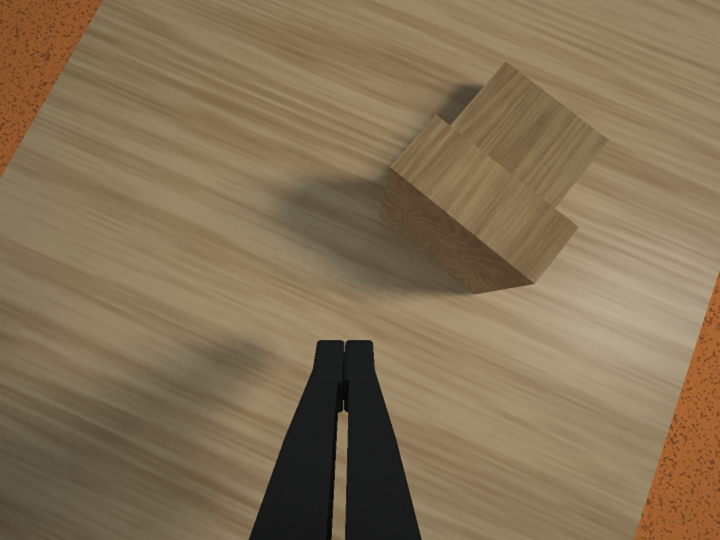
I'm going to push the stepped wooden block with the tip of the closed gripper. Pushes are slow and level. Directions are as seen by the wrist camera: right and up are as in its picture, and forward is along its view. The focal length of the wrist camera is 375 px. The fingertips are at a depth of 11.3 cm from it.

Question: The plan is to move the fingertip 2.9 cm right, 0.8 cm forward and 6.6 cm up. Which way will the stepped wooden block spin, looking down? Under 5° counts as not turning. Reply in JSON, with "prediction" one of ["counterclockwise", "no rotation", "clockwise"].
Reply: {"prediction": "clockwise"}

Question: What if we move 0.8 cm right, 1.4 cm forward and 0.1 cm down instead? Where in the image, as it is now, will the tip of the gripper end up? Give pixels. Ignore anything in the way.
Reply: (371, 349)

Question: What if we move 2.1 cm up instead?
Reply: (345, 284)

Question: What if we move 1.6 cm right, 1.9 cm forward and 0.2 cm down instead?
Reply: (391, 348)

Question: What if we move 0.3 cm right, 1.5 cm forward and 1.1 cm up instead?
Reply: (355, 314)

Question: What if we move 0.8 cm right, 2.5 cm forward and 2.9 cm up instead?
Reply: (370, 262)
